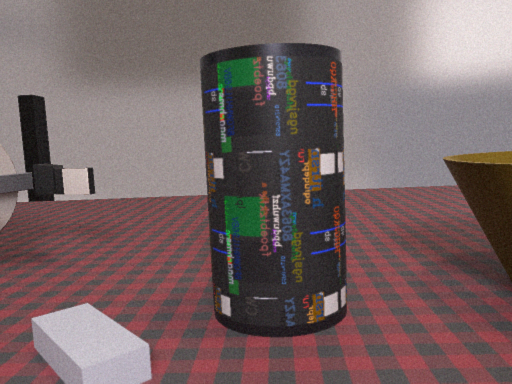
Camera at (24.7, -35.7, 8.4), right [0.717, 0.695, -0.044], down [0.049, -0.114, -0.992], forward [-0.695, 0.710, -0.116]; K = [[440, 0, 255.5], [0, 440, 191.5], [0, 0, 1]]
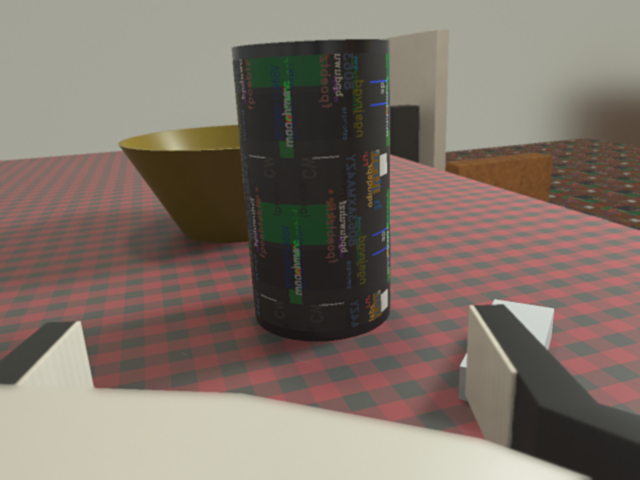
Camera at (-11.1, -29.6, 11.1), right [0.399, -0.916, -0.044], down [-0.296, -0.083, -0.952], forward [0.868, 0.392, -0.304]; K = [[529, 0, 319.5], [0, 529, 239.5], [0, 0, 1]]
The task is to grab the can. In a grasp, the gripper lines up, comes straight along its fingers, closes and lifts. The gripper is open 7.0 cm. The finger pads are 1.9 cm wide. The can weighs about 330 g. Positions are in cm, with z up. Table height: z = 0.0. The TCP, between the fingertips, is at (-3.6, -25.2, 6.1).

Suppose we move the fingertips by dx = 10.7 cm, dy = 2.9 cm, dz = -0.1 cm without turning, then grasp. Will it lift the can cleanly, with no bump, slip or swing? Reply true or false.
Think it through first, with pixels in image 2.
Open fingertips: (249, 213) and (432, 205)
Their height above the table: 6.0 cm
Way in: clear.
Between the pads: nothing. They close 0.7 cm short of it.
Answer: false
